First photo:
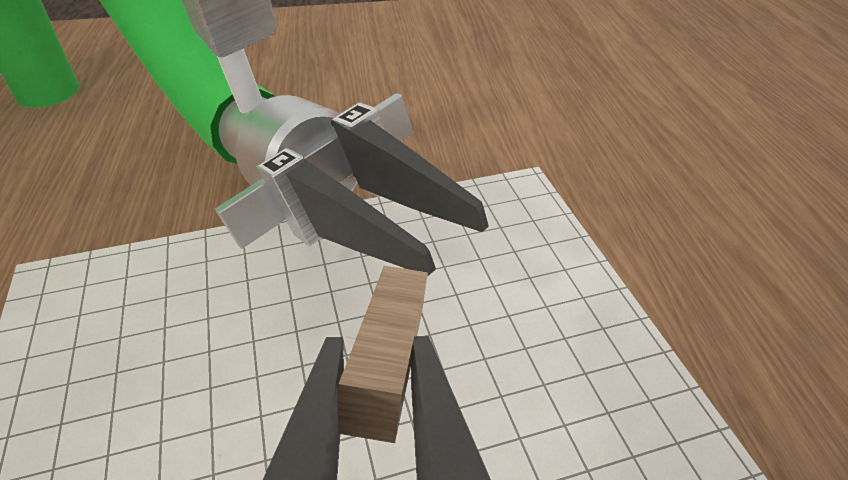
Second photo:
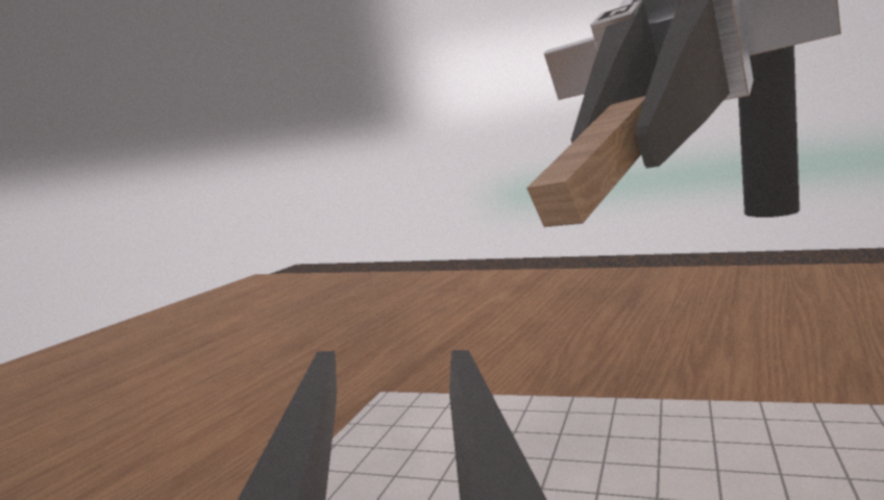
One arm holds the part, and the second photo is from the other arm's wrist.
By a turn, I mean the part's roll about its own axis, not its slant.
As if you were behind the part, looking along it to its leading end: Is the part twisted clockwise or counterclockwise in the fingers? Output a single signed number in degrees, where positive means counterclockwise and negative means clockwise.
-5

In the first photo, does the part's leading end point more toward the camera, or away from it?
Away
